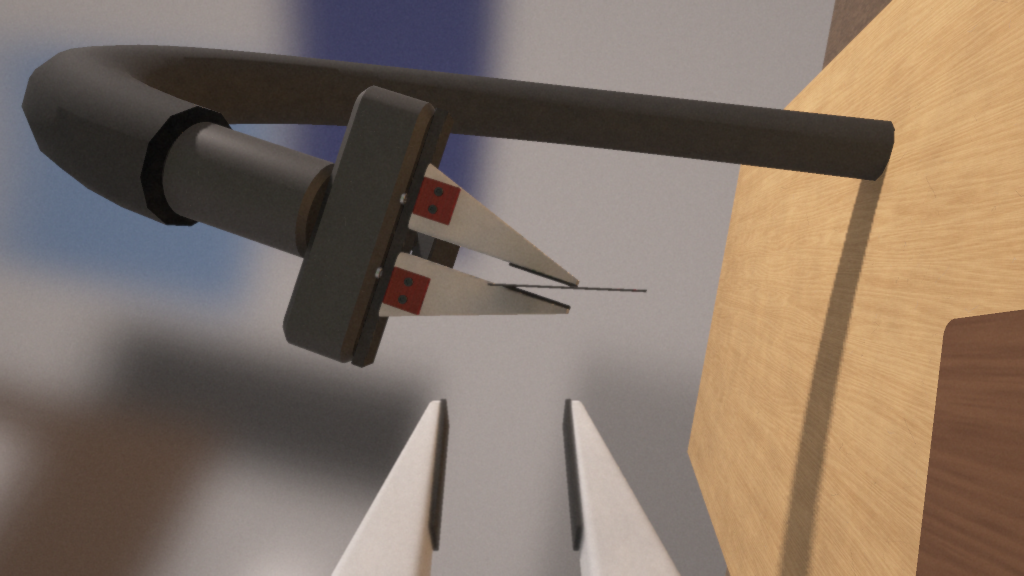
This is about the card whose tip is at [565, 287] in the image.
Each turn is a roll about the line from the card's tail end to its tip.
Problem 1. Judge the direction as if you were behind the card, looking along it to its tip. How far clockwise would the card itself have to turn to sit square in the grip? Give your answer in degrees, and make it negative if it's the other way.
-16
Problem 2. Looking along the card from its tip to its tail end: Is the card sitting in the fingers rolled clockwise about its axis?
No
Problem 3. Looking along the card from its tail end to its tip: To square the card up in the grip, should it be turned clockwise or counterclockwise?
Counterclockwise
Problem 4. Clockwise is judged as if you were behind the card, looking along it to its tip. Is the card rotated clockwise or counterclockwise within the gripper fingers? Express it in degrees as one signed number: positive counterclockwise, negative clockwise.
-16
